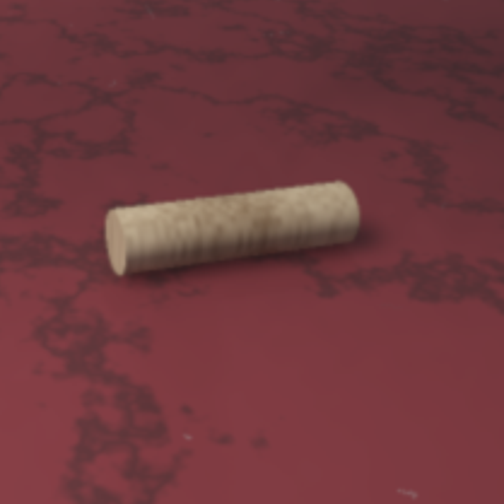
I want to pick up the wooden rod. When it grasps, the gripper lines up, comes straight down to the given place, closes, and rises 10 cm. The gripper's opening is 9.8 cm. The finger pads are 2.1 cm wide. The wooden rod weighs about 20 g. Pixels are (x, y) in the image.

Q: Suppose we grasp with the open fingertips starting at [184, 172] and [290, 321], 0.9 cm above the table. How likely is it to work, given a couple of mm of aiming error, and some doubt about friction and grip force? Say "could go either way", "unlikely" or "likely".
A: likely
